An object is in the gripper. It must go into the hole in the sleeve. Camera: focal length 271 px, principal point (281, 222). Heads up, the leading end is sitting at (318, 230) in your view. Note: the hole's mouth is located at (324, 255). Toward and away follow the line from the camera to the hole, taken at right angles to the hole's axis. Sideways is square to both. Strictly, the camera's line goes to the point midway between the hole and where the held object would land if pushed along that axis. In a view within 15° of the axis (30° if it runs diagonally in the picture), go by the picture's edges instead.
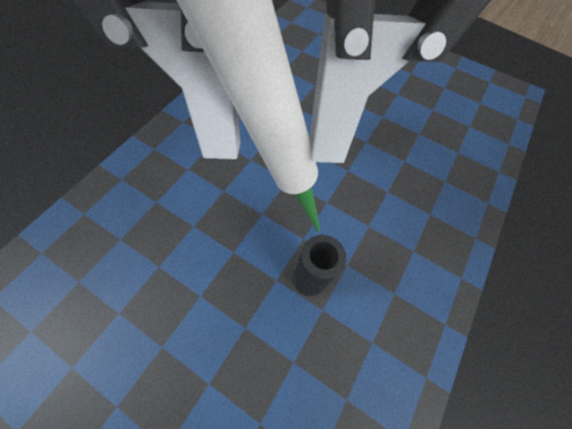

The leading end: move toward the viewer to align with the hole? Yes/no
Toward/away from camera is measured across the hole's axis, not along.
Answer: Yes
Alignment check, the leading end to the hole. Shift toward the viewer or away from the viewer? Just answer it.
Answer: Toward
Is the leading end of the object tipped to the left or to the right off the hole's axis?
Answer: Right
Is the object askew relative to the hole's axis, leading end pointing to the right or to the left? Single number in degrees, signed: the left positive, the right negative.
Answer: -16
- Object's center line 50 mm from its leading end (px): (294, 171)
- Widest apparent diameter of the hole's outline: 30 px
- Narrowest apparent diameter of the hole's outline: 27 px
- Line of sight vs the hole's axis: 21 deg
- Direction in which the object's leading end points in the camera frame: [0.27, 0.41, 0.87]
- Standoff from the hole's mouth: 4 mm
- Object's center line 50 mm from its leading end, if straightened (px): (344, 169)
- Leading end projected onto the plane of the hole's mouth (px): (317, 233)
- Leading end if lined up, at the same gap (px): (325, 253)
